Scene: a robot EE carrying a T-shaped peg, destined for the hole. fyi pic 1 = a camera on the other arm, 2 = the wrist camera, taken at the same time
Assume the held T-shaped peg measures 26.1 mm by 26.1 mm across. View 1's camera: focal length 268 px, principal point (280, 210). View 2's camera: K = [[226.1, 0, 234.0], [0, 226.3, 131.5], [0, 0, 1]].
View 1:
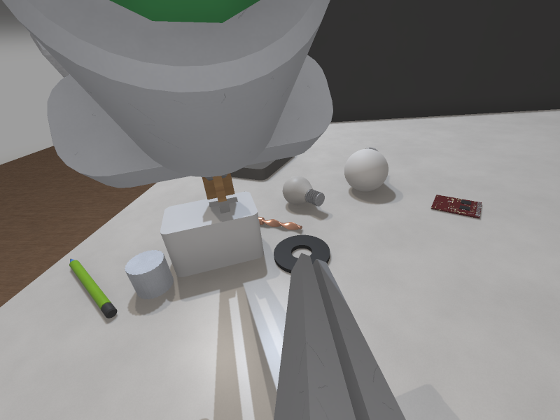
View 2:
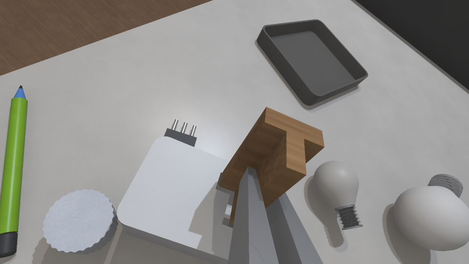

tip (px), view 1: (221, 197)
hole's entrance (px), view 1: (224, 205)
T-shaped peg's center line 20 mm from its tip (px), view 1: (216, 177)
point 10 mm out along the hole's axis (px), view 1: (222, 196)
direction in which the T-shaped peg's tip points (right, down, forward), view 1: [0.14, 0.93, 0.34]
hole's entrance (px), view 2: (236, 202)
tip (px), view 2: (240, 200)
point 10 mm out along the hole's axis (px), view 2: (242, 198)
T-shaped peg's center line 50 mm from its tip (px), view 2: (290, 147)
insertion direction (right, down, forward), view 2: [-0.33, 0.47, 0.82]
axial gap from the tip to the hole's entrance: 0.95 cm
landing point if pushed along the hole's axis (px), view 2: (234, 204)
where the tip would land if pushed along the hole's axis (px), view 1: (223, 206)
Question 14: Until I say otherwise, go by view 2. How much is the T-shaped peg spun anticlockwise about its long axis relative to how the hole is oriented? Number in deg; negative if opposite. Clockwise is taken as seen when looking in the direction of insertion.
2
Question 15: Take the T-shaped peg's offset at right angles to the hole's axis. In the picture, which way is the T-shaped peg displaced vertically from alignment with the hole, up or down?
Down
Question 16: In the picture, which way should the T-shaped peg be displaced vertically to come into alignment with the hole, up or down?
Up
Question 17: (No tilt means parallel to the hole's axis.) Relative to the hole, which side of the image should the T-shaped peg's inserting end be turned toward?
Right
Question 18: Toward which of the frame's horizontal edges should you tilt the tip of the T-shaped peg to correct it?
Toward the top edge
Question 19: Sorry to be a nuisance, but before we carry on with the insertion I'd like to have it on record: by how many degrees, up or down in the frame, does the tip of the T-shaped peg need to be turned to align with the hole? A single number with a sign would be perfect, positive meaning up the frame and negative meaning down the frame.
+10°
